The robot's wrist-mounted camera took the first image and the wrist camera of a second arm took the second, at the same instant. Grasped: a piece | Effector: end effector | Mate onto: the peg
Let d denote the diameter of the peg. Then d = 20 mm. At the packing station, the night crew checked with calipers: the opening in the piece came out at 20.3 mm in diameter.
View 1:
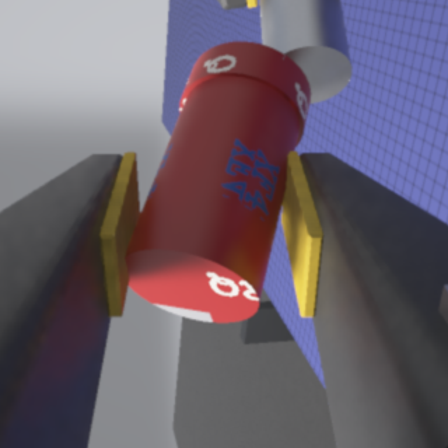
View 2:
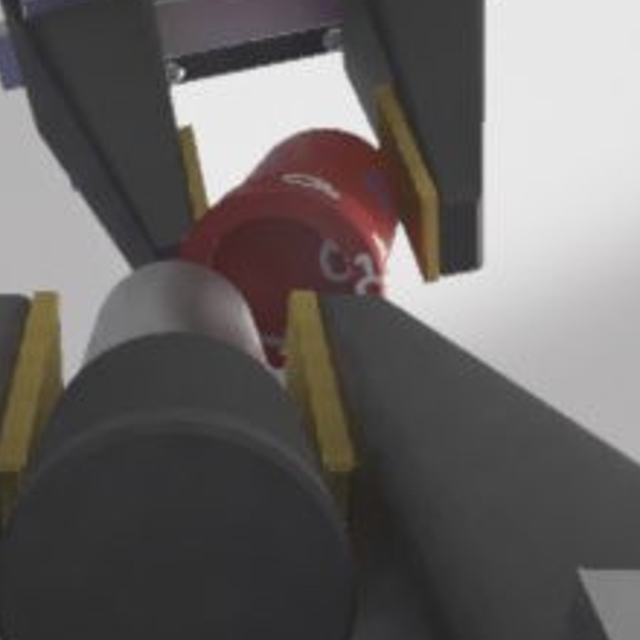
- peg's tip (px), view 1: (308, 76)
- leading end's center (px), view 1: (250, 89)
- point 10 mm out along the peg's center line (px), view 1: (311, 111)
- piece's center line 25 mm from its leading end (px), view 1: (223, 175)
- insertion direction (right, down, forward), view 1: [0.00, -0.87, 0.50]
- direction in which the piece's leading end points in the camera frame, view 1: [0.26, -0.79, 0.56]
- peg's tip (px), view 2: (173, 340)
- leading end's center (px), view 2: (275, 294)
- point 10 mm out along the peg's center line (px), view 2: (173, 325)
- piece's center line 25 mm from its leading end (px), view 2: (302, 244)
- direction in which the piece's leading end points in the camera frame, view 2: [-0.25, 0.35, -0.90]
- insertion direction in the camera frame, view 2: [-0.01, 0.23, -0.97]
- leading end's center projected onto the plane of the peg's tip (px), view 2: (278, 301)
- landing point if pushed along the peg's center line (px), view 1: (249, 70)
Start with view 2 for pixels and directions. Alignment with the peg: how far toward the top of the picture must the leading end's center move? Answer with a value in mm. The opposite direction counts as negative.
-4.9
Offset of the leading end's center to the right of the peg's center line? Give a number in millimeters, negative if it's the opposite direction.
+13.0
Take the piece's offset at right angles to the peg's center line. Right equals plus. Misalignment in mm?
13.0 mm
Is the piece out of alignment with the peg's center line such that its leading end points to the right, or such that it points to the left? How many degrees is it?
13° left
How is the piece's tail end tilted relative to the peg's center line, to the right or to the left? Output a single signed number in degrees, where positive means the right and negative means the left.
+13
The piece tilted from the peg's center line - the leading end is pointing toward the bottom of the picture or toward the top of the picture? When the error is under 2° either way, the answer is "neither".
down
